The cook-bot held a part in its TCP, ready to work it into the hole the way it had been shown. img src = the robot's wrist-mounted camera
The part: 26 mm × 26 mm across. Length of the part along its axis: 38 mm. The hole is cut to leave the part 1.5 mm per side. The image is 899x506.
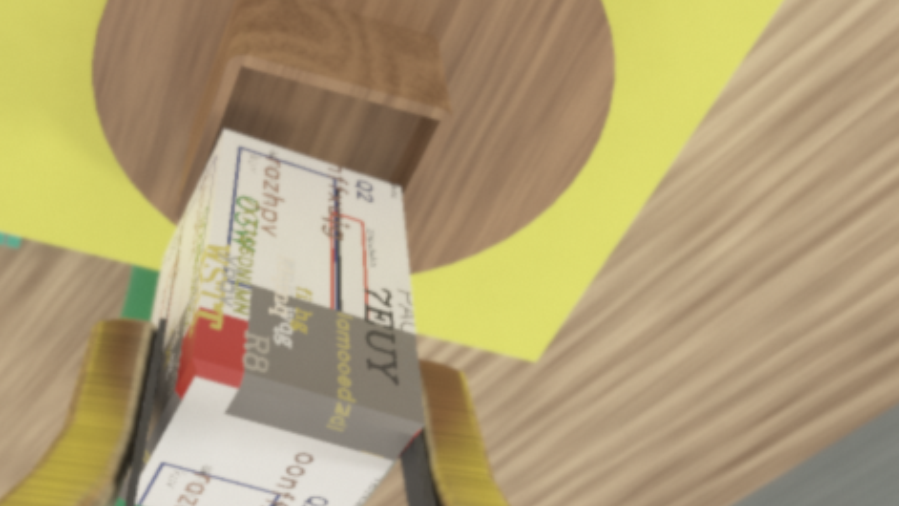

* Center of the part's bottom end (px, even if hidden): x=279, y=218
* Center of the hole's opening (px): x=309, y=169
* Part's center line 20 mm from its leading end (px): x=272, y=334
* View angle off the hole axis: 42°
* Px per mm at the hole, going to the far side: 5.3
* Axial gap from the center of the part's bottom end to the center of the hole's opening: 4 mm

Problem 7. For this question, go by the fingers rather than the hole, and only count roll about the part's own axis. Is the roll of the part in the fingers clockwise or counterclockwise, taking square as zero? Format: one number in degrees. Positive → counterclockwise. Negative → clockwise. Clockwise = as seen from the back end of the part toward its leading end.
-12

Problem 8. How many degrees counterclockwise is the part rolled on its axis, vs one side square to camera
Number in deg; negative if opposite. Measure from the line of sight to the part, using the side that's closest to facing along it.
-19

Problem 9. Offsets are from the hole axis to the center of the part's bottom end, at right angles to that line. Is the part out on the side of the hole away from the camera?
Yes

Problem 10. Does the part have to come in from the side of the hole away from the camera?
Yes

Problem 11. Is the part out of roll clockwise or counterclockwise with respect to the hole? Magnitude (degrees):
4° clockwise

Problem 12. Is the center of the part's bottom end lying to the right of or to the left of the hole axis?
Left

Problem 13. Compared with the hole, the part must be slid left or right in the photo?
Right
